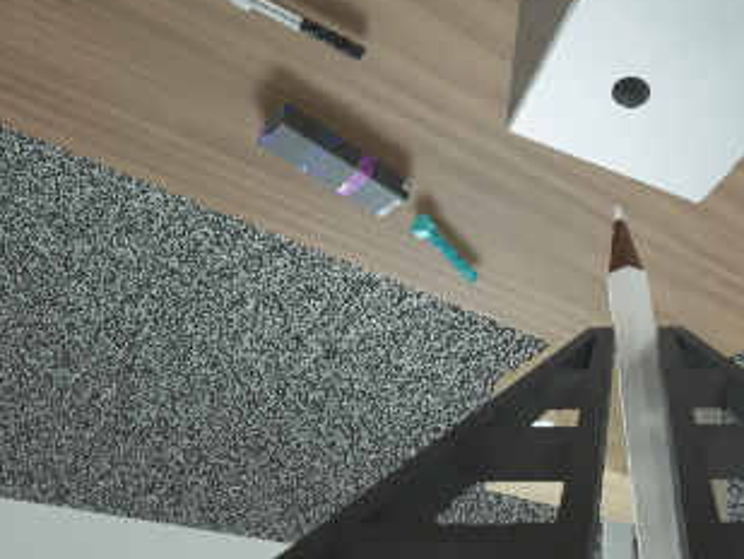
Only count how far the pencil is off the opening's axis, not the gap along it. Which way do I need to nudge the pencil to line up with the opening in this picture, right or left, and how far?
Right, 3.0 mm

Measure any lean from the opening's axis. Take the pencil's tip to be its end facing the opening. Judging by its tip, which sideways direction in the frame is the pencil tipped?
Left
